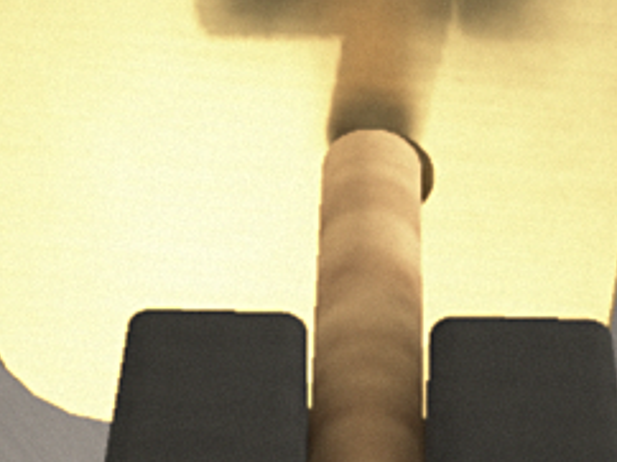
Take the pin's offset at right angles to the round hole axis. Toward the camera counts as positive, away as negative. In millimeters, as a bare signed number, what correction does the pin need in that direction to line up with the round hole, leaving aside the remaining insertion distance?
-2.0
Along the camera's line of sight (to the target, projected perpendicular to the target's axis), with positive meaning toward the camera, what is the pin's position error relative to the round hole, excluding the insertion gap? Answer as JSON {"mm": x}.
{"mm": 2.0}
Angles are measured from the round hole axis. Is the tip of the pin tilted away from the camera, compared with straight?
No
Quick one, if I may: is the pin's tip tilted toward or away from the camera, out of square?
Toward
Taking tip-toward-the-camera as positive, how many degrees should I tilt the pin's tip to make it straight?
-6 degrees
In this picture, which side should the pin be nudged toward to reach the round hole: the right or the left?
It should be nudged toward the right.
